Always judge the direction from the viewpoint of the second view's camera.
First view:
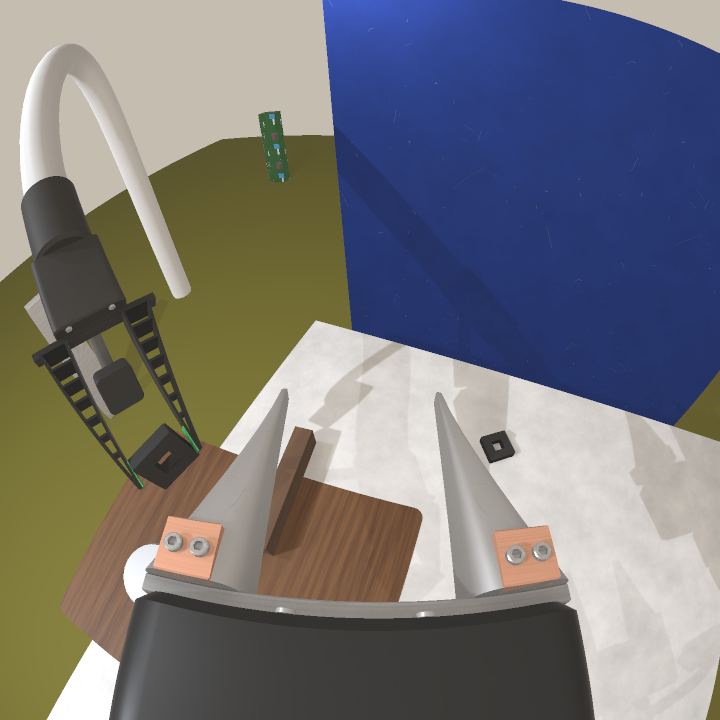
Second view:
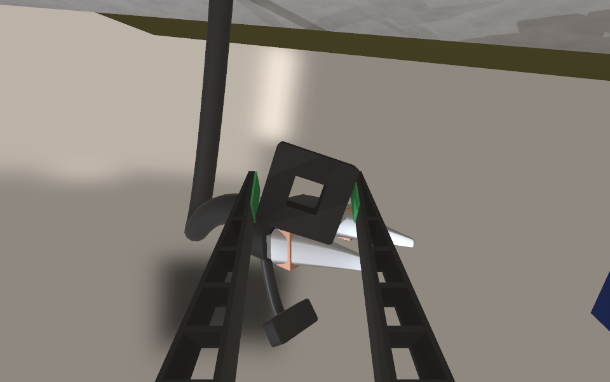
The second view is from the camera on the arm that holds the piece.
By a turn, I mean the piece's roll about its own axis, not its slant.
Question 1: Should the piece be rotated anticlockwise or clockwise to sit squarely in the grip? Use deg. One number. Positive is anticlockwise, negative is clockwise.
+18

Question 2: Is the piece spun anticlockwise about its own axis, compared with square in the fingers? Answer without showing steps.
no
